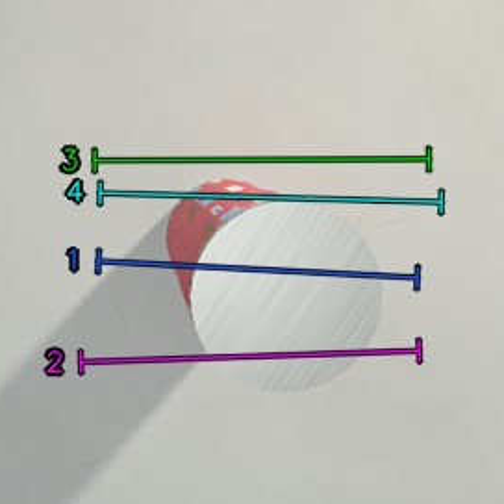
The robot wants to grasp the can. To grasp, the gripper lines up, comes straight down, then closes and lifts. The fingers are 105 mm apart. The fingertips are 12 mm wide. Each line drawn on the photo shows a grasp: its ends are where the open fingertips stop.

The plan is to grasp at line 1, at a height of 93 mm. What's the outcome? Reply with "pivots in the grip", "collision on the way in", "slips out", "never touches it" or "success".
success
